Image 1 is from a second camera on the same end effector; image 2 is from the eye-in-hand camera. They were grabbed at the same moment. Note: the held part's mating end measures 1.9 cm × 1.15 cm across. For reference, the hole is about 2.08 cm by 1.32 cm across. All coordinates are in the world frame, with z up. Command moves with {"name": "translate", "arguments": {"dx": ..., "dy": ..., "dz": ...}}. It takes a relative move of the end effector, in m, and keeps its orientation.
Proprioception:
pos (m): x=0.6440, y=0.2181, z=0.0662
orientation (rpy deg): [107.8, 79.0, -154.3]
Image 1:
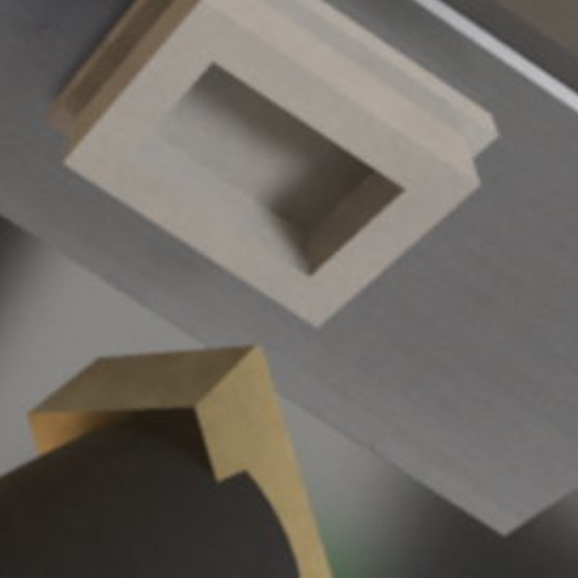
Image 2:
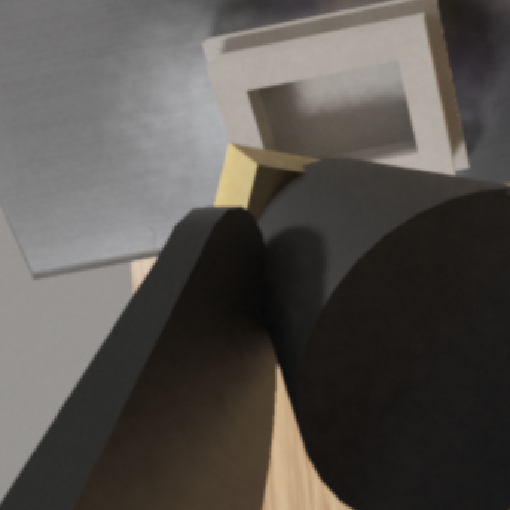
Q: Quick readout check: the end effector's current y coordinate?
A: 0.2181 m

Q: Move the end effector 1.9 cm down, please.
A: {"name": "translate", "arguments": {"dx": 0.0000, "dy": 0.0000, "dz": -0.0190}}
